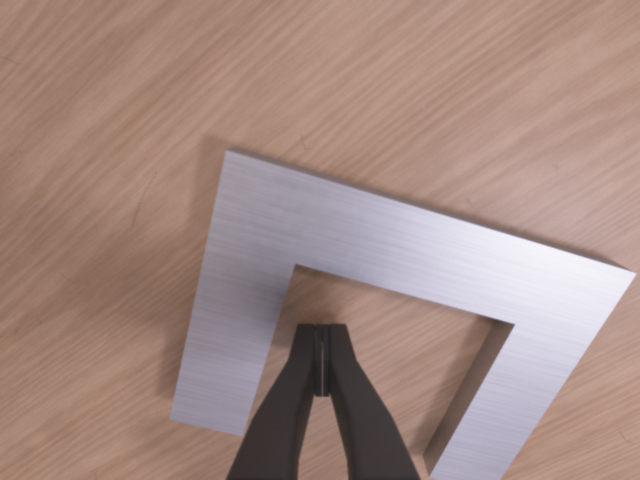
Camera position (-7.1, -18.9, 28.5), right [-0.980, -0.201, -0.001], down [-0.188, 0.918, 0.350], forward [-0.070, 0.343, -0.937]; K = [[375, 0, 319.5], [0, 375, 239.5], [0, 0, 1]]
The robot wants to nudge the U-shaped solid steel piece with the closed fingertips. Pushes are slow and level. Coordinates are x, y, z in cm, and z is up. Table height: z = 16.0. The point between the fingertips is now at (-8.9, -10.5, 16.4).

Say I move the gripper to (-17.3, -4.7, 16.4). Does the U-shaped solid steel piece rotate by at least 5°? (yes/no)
yes

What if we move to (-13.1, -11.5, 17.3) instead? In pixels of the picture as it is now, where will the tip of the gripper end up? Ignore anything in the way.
(444, 351)
